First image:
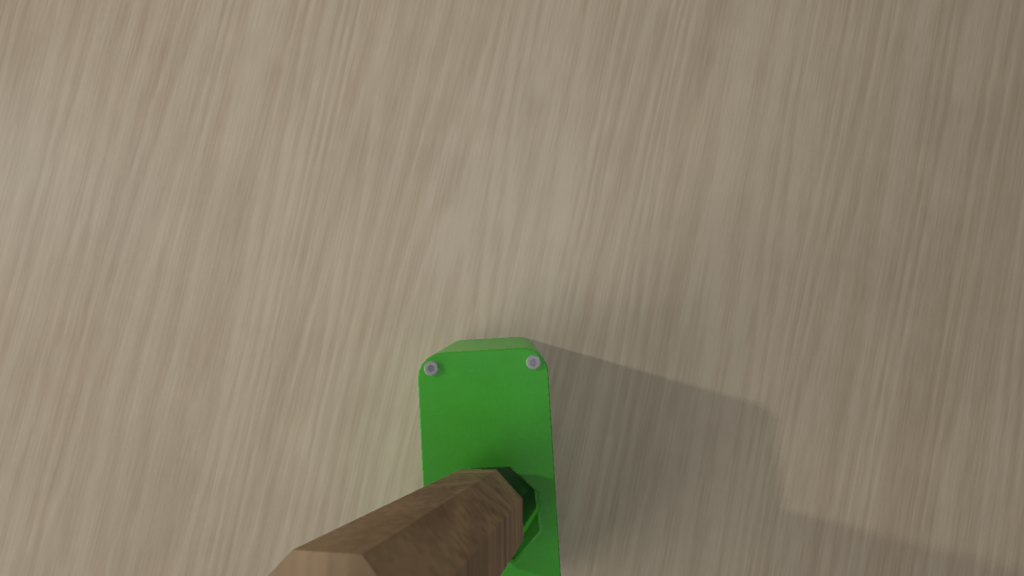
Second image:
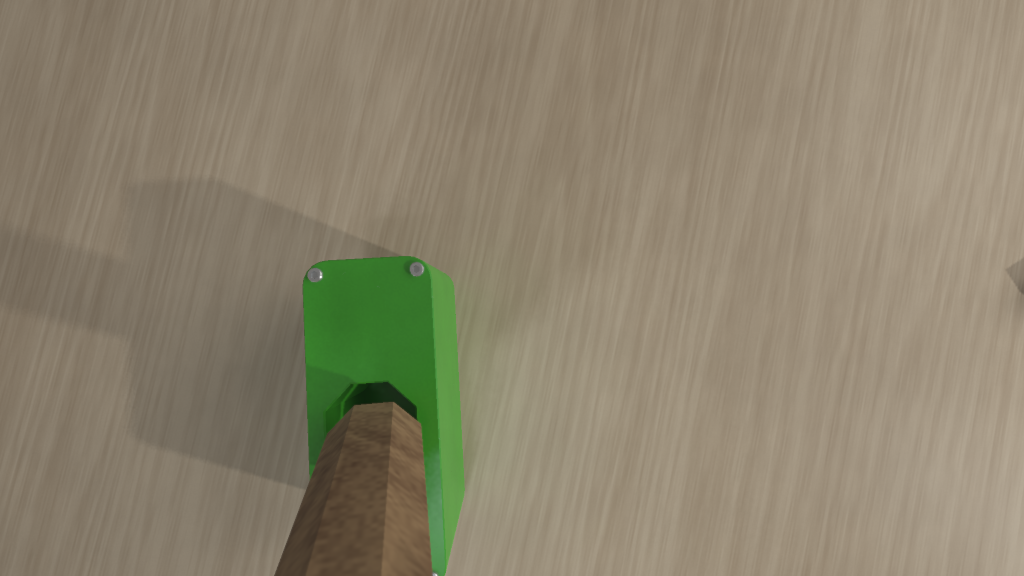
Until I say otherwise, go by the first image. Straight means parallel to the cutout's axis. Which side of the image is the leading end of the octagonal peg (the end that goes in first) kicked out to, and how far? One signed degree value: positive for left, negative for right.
-14°
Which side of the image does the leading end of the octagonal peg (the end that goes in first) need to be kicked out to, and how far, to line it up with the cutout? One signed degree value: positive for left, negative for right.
14°
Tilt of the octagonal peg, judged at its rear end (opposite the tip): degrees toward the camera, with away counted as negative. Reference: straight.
9°
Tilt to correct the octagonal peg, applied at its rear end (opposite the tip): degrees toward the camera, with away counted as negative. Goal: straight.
-9°
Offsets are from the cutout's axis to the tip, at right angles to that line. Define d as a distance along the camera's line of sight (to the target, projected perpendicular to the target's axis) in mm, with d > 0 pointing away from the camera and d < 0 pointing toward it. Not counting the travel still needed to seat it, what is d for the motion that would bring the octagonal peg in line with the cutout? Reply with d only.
3.0
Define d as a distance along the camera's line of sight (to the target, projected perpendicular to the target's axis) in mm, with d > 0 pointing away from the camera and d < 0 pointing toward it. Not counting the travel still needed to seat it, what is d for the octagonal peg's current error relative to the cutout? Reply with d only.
-3.0
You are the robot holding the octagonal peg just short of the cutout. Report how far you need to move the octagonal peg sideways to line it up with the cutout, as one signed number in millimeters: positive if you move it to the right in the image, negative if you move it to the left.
+5.2 mm
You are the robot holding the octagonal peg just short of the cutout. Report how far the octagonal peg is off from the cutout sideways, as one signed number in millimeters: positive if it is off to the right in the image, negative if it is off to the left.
-5.2 mm
